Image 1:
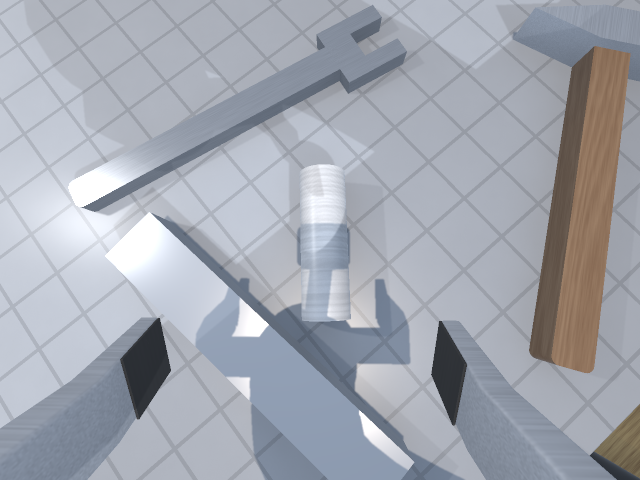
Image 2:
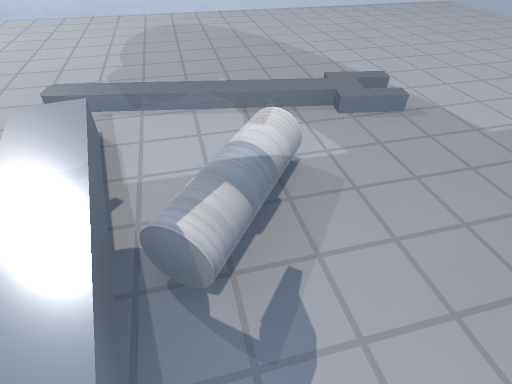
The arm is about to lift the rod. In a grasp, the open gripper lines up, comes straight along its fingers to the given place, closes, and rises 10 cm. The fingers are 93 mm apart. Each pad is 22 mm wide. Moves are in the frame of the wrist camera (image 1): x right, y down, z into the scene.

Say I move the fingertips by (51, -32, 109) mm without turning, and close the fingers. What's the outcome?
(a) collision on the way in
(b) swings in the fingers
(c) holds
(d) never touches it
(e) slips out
a
